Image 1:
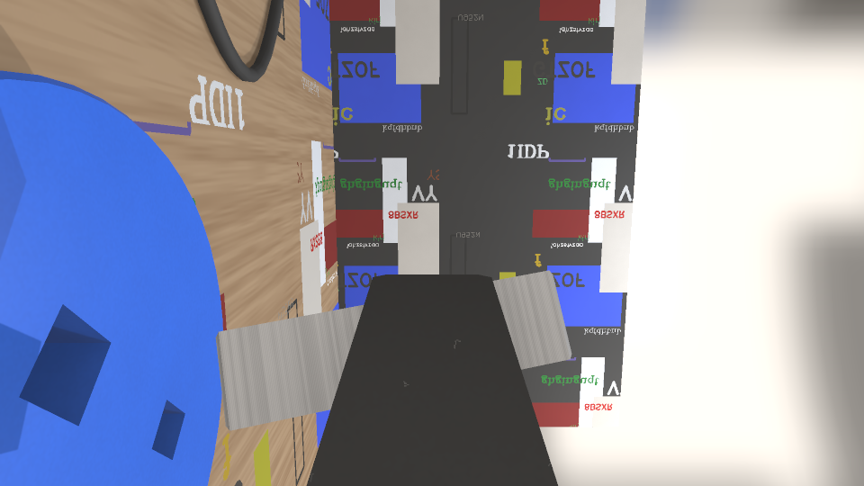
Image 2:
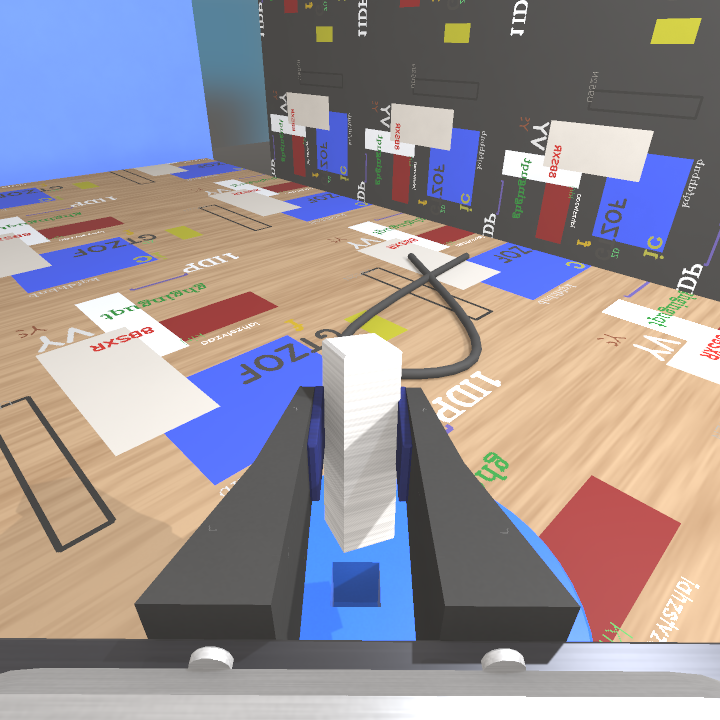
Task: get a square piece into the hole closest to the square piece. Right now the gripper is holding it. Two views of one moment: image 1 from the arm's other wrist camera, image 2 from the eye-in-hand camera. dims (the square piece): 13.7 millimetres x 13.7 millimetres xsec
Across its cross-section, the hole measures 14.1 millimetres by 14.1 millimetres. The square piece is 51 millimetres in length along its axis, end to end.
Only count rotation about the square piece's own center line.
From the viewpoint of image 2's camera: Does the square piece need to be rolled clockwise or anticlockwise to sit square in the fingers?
clockwise
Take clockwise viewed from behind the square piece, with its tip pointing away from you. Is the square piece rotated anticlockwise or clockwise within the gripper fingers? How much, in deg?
24 deg anticlockwise
